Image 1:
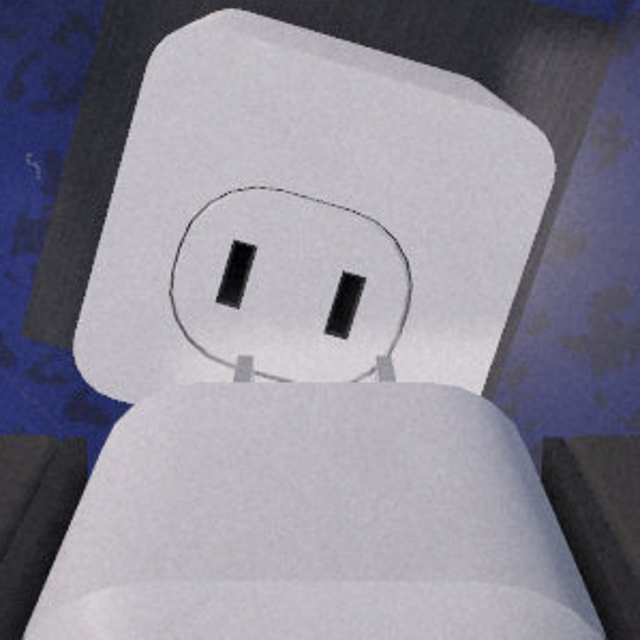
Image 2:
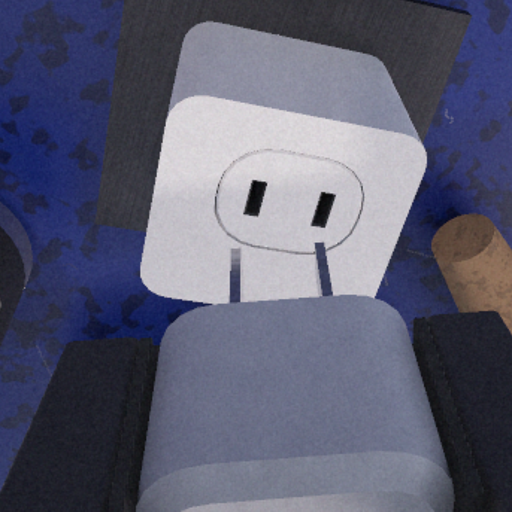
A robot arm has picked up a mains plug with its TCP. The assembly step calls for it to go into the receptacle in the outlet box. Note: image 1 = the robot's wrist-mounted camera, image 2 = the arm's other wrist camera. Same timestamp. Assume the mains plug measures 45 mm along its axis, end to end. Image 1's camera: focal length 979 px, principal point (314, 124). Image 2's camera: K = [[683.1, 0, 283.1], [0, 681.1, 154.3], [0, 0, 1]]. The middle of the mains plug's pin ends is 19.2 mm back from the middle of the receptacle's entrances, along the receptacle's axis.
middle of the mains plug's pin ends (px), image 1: (314, 385)
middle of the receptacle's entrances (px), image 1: (290, 290)
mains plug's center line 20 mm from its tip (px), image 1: (314, 506)
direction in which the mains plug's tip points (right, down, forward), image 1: [0.00, -0.18, 0.98]
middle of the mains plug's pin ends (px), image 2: (278, 260)
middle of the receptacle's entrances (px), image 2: (289, 204)
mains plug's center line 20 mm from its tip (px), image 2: (285, 355)
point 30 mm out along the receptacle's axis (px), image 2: (302, 321)
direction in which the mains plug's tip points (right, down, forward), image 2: [-0.05, -0.48, 0.88]
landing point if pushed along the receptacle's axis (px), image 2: (273, 193)
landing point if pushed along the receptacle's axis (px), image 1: (315, 313)

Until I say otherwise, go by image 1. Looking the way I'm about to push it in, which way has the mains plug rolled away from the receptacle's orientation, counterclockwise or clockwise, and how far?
Counterclockwise, 17°.

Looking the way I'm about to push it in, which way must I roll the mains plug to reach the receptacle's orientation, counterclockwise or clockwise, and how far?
Clockwise, 17°.

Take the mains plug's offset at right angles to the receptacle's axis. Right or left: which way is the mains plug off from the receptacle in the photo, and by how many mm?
Right, 2.9 mm

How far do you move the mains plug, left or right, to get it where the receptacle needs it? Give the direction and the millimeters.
2.9 mm left

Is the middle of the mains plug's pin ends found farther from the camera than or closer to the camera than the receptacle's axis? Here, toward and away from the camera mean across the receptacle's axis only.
farther

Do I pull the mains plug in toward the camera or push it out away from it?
Pull it in toward the camera, 2.6 mm.

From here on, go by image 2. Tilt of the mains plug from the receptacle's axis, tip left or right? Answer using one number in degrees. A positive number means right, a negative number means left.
0
